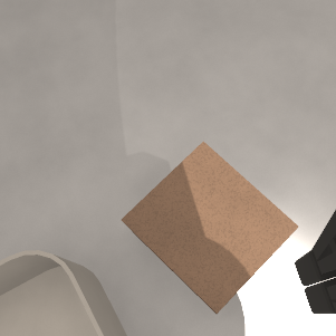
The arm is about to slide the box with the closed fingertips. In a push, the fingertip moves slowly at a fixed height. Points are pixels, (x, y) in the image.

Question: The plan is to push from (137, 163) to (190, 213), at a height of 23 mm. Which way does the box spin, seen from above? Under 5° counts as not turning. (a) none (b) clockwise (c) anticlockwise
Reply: a
